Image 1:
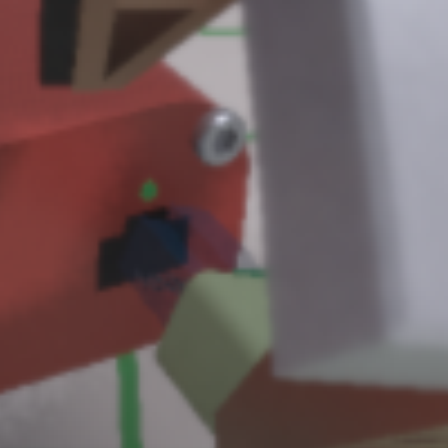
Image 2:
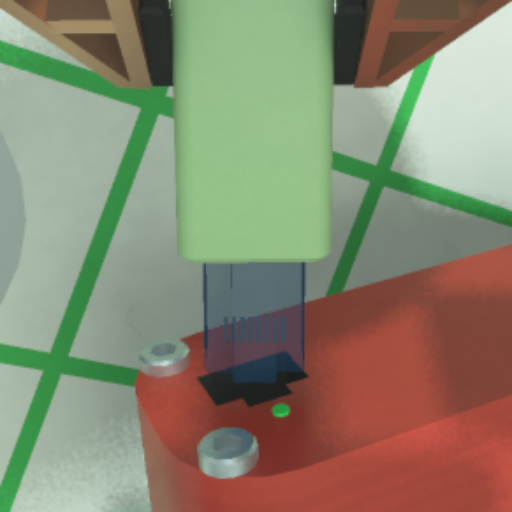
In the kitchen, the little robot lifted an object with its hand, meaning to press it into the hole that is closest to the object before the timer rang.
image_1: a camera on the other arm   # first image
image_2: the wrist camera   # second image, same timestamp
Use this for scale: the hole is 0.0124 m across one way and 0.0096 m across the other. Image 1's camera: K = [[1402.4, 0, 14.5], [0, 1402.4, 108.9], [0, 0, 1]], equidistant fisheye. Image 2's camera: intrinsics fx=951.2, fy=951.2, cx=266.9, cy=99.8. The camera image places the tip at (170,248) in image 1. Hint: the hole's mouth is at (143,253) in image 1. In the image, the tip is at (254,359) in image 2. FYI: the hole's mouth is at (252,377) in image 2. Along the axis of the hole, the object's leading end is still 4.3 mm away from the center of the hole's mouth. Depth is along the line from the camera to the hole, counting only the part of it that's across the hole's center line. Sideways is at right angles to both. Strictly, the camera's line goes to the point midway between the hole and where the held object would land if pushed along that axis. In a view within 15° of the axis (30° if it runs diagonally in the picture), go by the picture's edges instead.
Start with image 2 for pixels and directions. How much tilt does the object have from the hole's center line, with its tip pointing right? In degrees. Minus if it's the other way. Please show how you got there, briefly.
Tip at (254,359)
30 mm back along its center line: (253,119)
If it were straight, that would be at (231,121)
The difference has a component of 21.9 px right
At about 8.89 px/mm, that's 21.9 / 8.89 = 2.5 mm
Its back end leans asin(2.5 / 30) = 5° that way, so its tip points left
Final answer: -5
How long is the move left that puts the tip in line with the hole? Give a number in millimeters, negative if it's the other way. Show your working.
Tip at (254,359), hole at (252,377)
Gap along the axis ≈ 4.3 mm
Pushed straight in, it lands at (257,391)
Its miss has a component of 3.7 px right
Scale that way ≈ 8.12 px/mm
Offset = 3.7 / 8.12 = 0.5 mm
Final answer: +0.5
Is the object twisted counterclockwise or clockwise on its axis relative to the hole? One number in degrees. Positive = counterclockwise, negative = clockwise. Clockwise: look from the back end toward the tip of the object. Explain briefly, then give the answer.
Across its tip, its midline runs from (206,359) to (302,359)
Matched to the hole, that would run from (209,369) to (298,349)
So it's rolled about 22° clockwise
Final answer: -22
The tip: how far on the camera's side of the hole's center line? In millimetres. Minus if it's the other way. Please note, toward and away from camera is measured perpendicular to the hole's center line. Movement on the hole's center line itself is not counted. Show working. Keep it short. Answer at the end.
Image 2: tip at (254,359), hole at (252,377)
Image 1: tip at (170,248), hole at (143,253)
Let g be the gap along the axis, d the offset away from image 2's camera, and s the offset to the right in image 2
s ≈ 0.5 mm
In image 2 it looks 2.0 mm out along the axis: 0.86 g + 0.52 d = 2.0
In image 1 it looks 2.5 mm across the axis (right is positive): -0.84 d - 0.54 s = 2.5
Solving: g = 4.3 mm, d = -3.3 mm
Final answer: +3.3
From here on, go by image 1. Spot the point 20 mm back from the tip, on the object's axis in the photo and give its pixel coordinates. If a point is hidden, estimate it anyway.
(257,349)
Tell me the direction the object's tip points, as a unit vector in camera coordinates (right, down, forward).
[-0.36, -0.44, 0.82]
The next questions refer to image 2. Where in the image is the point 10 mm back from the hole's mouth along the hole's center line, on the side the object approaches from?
(245,304)
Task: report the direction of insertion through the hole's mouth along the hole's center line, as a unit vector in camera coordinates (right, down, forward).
[0.08, 0.96, 0.26]
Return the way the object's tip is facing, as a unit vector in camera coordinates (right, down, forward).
[0.00, 0.97, 0.25]
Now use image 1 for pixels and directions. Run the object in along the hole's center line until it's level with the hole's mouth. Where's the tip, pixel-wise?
(150,228)
